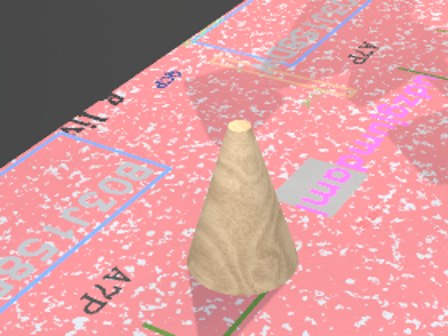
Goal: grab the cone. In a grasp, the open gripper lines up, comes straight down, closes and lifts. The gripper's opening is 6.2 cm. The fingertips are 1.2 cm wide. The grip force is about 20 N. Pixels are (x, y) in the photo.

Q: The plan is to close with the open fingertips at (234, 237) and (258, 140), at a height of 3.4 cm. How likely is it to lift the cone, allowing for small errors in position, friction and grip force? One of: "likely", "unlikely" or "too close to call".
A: likely
